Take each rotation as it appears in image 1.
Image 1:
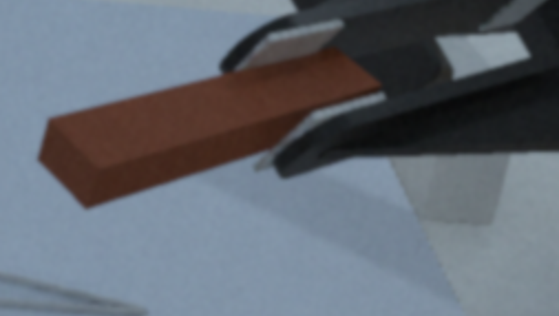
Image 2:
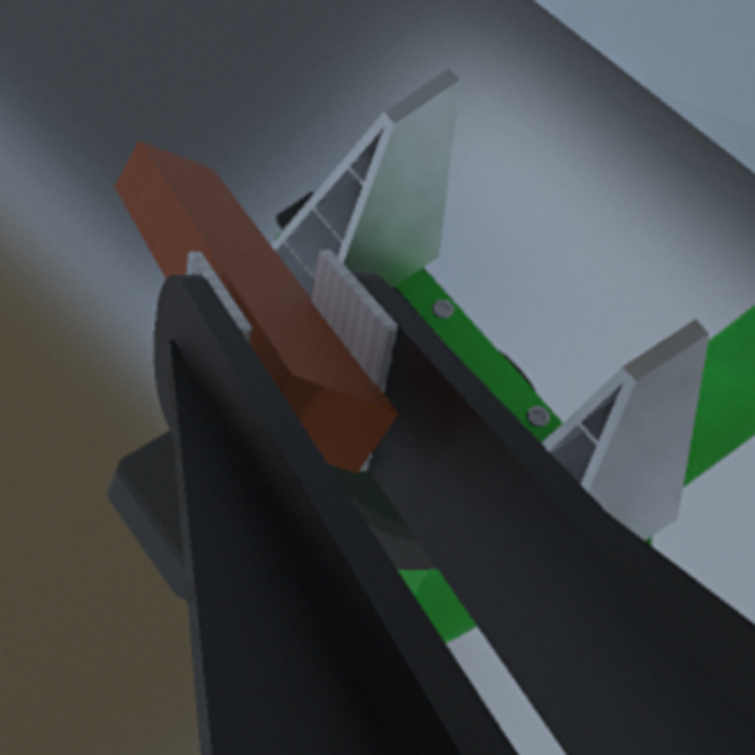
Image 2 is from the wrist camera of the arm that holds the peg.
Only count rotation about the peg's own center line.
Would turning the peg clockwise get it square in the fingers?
yes
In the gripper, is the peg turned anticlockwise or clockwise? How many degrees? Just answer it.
anticlockwise, 22 degrees
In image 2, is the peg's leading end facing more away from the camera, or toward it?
away
